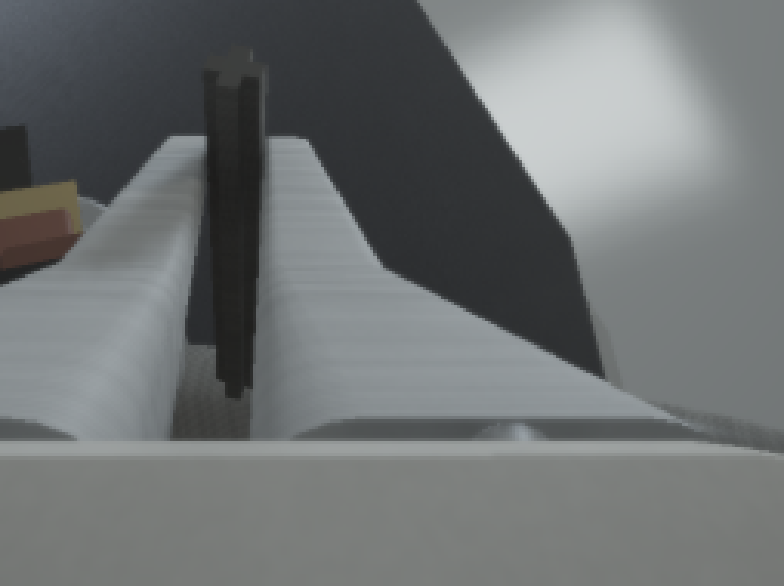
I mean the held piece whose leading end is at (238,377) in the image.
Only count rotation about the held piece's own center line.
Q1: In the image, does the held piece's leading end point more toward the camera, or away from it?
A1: Away
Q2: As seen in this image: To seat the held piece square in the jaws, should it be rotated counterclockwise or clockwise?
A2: Counterclockwise
